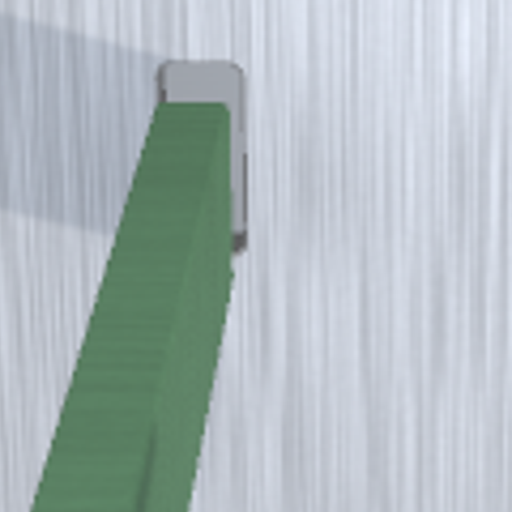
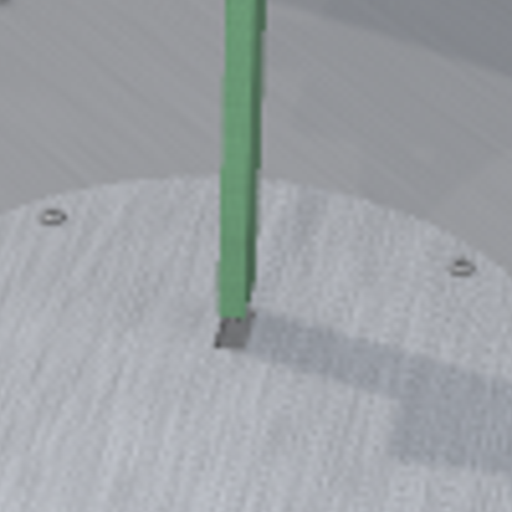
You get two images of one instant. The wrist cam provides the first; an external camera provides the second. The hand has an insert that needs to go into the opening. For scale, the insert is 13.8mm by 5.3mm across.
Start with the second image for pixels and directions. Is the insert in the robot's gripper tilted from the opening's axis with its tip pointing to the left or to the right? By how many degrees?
0°

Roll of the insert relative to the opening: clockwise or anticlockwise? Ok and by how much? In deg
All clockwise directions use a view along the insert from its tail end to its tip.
0°

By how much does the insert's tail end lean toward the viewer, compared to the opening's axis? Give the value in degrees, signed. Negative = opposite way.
0
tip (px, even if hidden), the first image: (195, 192)
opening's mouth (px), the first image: (202, 161)
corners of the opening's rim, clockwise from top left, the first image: (158, 65), (240, 66), (244, 253), (164, 253)
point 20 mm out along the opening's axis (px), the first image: (178, 254)
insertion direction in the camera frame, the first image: [0.03, -0.38, 0.92]
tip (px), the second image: (236, 299)
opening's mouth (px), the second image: (235, 327)
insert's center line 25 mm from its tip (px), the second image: (240, 190)
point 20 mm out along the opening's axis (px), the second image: (238, 241)
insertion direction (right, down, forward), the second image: [-0.06, 0.79, 0.61]
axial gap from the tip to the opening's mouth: 6.3 mm
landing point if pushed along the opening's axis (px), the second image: (235, 326)
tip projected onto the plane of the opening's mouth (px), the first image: (202, 164)

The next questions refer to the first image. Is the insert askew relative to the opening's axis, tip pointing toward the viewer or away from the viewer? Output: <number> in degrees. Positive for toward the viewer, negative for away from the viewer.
0

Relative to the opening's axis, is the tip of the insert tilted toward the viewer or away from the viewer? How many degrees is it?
0°
